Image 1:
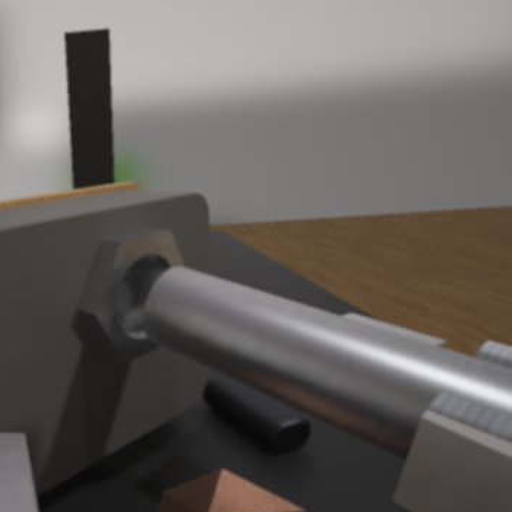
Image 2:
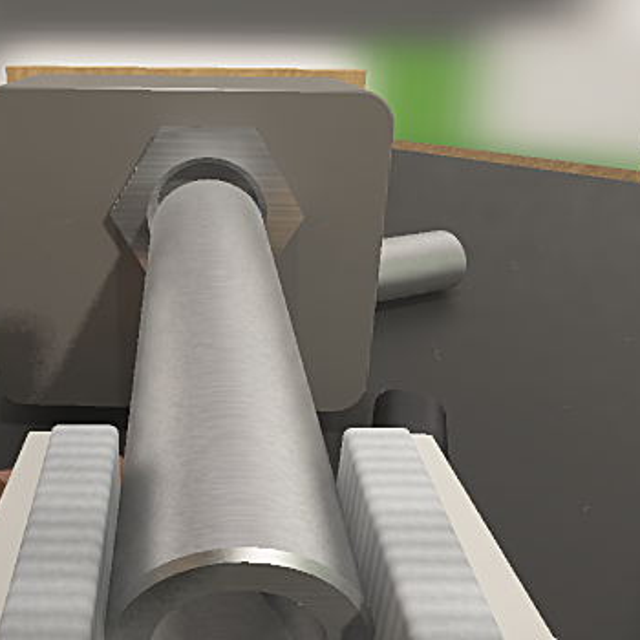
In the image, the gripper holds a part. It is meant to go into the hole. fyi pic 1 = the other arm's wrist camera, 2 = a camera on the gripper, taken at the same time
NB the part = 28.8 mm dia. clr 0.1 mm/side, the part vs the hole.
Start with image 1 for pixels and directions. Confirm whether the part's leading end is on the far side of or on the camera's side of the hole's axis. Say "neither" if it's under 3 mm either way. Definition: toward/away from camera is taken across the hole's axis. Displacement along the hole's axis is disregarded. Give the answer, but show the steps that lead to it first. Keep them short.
Image 1: tip at (169, 305), hole at (147, 296)
Image 2: tip at (207, 231), hole at (207, 216)
Let g be the gap along the axis, d the offset away from image 1's camera, and s the offset downward in image 1
s ≈ 1.0 mm
In image 1 it looks 8.3 mm out along the axis: 0.77 g + 0.63 d = 8.3
In image 2 it looks -0.1 mm across the axis (right is positive): 0.89 d - 0.45 s = -0.1
Solving: g = 10.5 mm, d = 0.4 mm
Final answer: neither
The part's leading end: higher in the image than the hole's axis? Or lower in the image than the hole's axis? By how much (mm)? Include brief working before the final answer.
Tip at (169, 305), hole at (147, 296)
Gap along the axis ≈ 10.3 mm
Pushed straight in, it lands at (147, 299)
Its miss has a component of 2.6 px down in the image
Scale that way ≈ 2.67 px/mm
Offset = 2.6 / 2.67 = 1.0 mm
Final answer: 1.0 mm lower
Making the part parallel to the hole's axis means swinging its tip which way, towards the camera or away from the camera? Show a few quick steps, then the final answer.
If it were straight, the part would be seen about 53° from end-on
It's seen about 57° from end-on
Its rear end leans 57 - 53 = 4° away from the camera, so its tip points towards the camera
Final answer: Away
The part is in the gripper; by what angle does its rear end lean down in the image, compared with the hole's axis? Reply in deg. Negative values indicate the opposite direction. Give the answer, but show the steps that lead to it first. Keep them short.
Tip at (169, 305)
50 mm back along its center line: (311, 360)
If it were straight, that would be at (312, 342)
The difference has a component of 18.3 px down in the image
At about 3.54 px/mm, that's 18.3 / 3.54 = 5.2 mm
Its rear end leans asin(5.2 / 50) = 6° that way, so its tip points up in the image
Final answer: +6
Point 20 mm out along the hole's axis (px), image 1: (192, 307)
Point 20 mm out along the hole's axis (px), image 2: (208, 240)
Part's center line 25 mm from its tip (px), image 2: (211, 281)
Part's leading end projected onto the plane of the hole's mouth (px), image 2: (206, 219)
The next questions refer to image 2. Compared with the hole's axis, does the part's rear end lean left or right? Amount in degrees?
1° right
